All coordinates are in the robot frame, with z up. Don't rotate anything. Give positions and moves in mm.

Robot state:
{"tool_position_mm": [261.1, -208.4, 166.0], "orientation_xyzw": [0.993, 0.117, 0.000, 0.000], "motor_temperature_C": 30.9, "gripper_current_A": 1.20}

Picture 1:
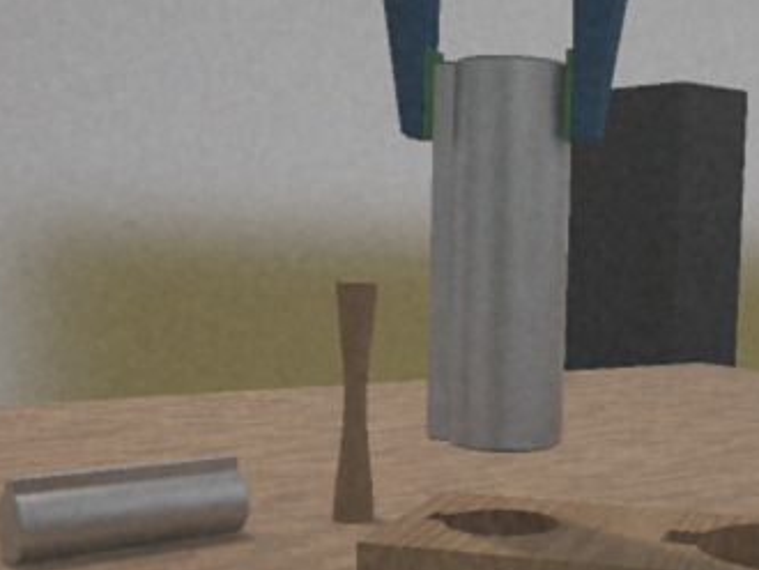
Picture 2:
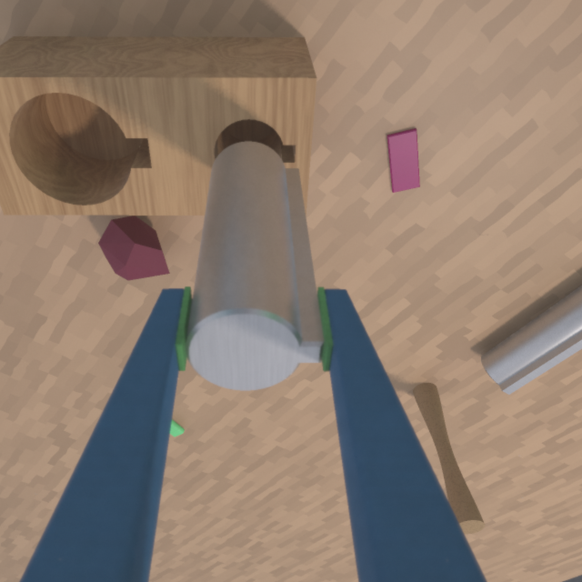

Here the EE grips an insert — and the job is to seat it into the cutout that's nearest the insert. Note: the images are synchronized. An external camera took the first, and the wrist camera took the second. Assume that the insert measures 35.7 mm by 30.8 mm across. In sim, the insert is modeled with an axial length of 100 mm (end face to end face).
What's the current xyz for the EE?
[261.1, -208.4, 166.0]
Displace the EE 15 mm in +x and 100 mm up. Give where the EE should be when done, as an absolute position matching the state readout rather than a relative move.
[276.1, -208.4, 266.0]
